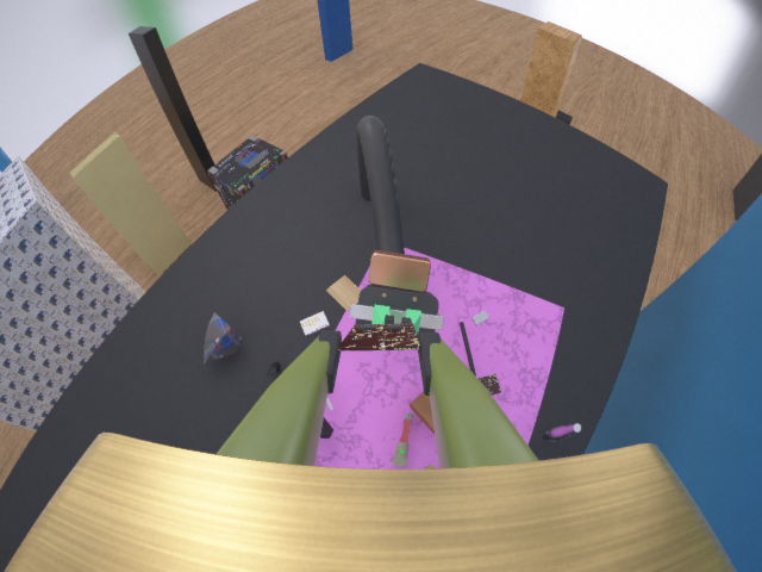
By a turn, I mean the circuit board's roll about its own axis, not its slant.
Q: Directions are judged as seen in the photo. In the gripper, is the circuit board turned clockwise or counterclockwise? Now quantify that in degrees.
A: Counterclockwise, 3°
